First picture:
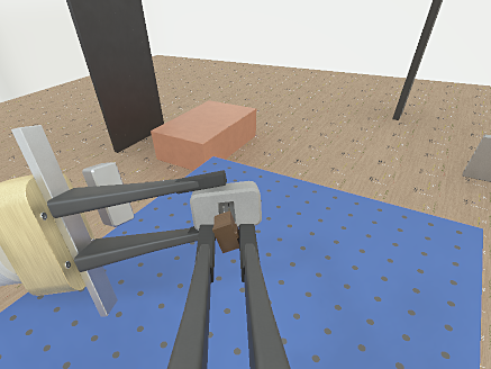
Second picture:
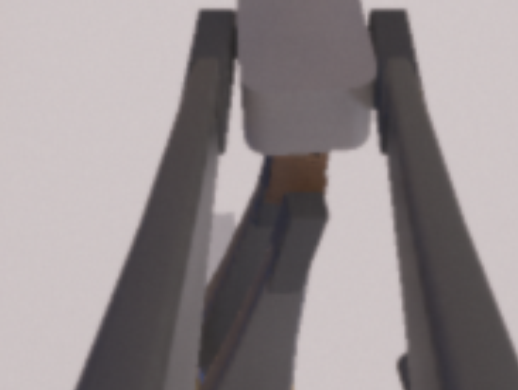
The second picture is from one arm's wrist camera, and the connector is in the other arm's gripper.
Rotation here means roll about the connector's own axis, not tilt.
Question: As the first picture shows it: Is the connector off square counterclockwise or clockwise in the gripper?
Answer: Counterclockwise

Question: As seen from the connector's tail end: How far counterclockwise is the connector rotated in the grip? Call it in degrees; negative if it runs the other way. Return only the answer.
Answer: 20

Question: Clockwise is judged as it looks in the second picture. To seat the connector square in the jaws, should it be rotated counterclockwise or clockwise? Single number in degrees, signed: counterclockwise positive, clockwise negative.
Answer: 20

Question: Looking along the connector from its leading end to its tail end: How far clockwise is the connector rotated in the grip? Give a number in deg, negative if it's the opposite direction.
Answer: 20
